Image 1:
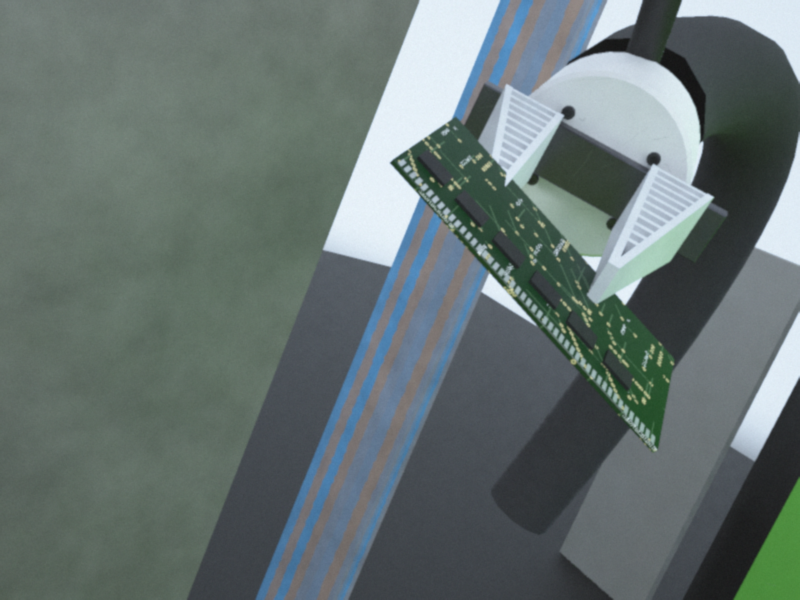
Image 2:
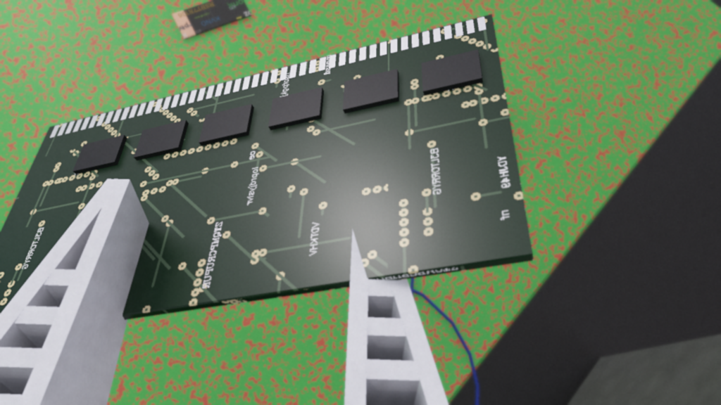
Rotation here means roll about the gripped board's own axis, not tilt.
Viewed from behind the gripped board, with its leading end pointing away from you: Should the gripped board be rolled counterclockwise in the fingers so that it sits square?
no
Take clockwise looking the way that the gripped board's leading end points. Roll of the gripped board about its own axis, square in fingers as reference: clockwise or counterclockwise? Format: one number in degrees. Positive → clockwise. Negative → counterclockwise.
-20
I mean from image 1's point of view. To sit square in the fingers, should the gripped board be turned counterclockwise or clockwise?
counterclockwise
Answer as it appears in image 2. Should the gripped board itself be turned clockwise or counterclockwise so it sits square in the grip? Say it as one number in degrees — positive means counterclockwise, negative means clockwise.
-20
